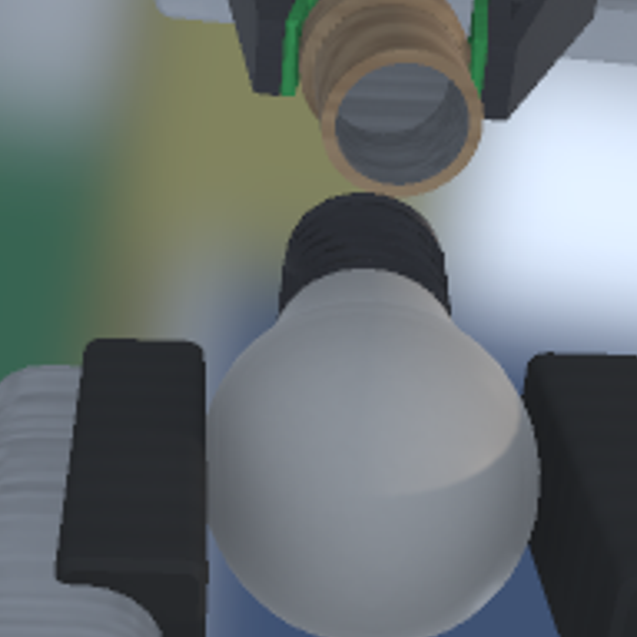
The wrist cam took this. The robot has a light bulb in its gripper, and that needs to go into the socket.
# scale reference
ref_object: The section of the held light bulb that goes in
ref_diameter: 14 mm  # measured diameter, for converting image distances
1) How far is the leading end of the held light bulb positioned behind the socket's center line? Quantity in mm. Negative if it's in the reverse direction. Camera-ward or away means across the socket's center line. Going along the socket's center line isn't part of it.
-2.3
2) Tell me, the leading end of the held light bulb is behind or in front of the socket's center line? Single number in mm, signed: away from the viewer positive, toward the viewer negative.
-2.3
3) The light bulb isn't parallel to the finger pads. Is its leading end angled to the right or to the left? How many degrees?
right, 7°
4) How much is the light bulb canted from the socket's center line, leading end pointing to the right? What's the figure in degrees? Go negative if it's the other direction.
5
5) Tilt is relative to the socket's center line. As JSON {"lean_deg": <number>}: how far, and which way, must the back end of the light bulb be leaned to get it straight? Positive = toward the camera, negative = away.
{"lean_deg": -2}
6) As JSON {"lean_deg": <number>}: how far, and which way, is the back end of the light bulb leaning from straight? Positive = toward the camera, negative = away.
{"lean_deg": 2}
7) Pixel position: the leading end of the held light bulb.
[363, 259]
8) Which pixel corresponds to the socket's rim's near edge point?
[388, 65]
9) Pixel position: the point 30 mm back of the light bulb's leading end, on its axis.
[366, 480]
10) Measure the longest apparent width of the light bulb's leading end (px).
155 px
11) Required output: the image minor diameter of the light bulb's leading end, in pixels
134 px
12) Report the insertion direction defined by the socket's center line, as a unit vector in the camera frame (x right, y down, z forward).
[0.04, -0.42, 0.91]
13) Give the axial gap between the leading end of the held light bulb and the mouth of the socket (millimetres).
30.2 mm
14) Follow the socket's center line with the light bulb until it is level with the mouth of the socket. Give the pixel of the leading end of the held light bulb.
[337, 121]
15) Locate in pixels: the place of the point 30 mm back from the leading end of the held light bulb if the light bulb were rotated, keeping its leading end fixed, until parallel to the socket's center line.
[405, 485]
